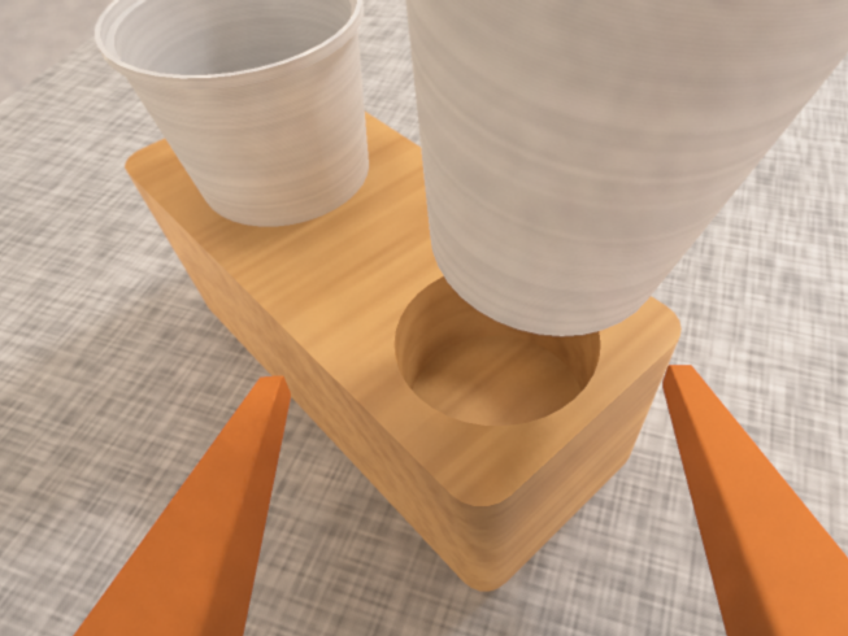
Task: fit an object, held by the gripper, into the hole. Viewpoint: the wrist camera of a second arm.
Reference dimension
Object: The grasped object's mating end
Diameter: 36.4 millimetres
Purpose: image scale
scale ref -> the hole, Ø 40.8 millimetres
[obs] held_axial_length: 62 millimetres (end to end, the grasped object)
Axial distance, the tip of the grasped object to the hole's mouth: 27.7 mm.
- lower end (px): (547,238)
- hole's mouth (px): (496,337)
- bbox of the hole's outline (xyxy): [394, 265, 600, 425]
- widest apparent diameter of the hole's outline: 206 px
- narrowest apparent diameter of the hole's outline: 160 px
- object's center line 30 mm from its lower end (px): (602,49)
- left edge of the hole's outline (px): (395,332)
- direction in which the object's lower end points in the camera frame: [-0.11, 0.47, 0.87]
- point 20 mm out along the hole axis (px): (497,262)
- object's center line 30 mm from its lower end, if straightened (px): (567,33)
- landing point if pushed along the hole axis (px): (536,347)

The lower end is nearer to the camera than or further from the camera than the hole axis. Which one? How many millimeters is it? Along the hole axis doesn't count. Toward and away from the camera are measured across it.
nearer, 2.2 mm

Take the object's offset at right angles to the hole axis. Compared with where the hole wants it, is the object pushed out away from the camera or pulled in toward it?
Pulled in

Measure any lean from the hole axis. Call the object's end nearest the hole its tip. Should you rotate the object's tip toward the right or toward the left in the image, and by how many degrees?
Toward the right, 8°

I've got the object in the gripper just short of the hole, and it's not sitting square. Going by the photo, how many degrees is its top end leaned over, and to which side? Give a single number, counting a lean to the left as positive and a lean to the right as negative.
-8°

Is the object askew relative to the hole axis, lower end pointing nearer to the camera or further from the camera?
further

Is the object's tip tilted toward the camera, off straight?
No.
